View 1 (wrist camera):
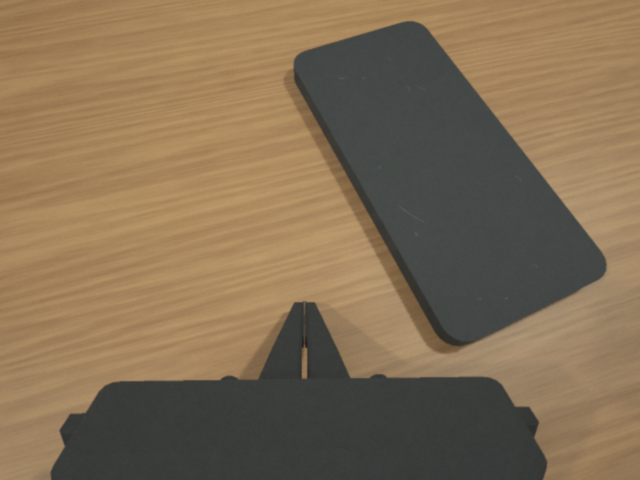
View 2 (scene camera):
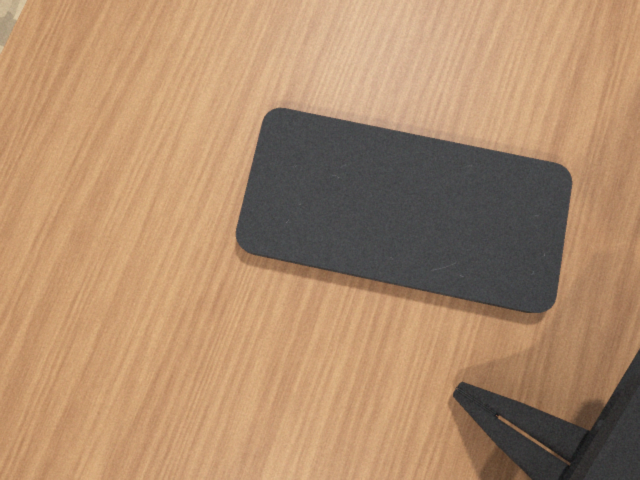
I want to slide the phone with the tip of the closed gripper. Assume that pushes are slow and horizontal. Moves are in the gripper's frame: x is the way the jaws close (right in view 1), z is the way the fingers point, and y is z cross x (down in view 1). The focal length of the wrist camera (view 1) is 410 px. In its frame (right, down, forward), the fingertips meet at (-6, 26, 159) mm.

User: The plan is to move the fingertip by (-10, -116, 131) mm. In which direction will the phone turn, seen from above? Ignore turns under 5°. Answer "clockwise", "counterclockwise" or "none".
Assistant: none
